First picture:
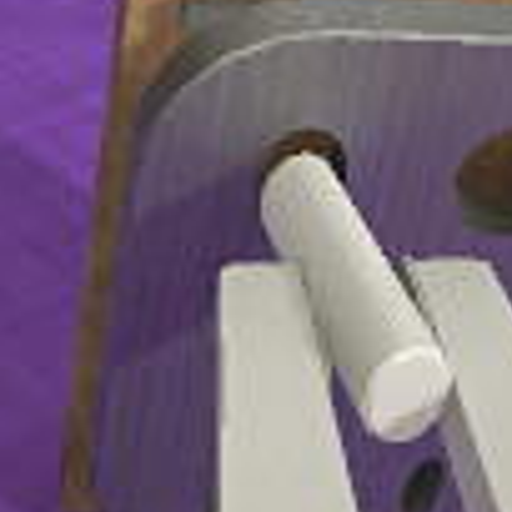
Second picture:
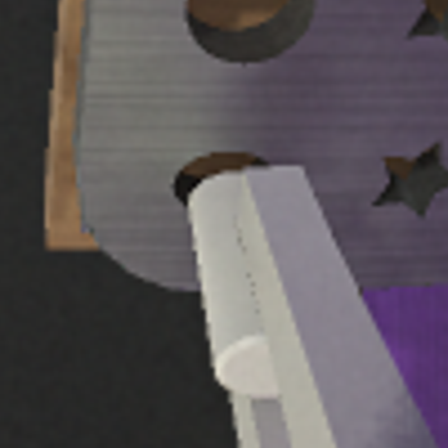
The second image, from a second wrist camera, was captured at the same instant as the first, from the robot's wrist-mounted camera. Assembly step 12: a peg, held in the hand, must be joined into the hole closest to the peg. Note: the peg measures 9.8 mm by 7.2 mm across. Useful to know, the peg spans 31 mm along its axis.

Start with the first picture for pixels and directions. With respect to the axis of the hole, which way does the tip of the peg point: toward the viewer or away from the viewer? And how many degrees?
1 degree away

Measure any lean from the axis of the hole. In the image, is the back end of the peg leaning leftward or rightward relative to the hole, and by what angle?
Rightward, 8°

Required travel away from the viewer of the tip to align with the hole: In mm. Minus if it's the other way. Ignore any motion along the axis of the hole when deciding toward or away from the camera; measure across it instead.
-0.5

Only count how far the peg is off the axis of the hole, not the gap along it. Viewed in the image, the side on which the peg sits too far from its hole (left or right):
Left

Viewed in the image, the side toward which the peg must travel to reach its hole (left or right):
Right

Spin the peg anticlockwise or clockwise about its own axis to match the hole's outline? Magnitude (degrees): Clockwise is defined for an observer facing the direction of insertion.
3 degrees clockwise

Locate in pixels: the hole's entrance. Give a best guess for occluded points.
(302, 177)

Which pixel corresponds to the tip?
(296, 195)

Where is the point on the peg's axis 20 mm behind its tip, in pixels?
(364, 319)

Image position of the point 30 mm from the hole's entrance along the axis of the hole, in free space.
(359, 392)

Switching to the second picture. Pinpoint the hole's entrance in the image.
(224, 184)

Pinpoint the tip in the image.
(234, 199)

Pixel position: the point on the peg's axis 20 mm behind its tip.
(256, 301)

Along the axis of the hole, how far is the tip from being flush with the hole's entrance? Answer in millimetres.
1.8 mm

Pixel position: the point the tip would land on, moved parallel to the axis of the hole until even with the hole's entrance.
(231, 189)

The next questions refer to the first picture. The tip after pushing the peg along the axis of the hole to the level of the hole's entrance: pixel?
(293, 184)

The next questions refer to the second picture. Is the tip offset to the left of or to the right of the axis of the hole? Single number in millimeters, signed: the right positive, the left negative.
0.5

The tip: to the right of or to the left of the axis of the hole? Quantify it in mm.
0.5 mm right

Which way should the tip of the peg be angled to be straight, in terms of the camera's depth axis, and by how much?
Toward the camera, 8°
